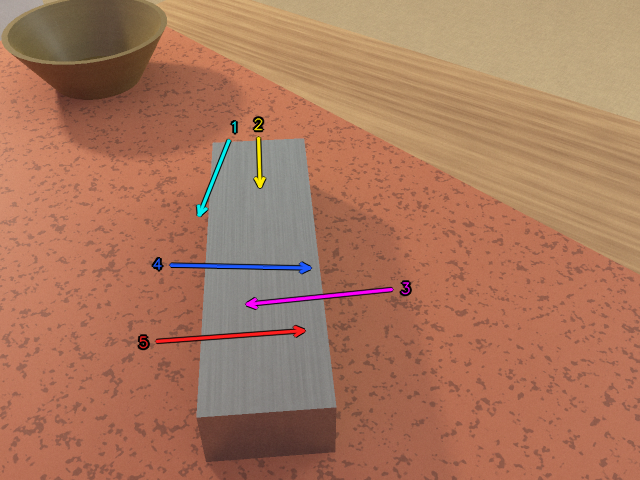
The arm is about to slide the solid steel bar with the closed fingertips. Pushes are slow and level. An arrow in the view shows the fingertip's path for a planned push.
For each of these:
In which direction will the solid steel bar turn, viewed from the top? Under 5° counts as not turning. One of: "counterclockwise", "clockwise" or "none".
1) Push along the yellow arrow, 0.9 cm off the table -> none
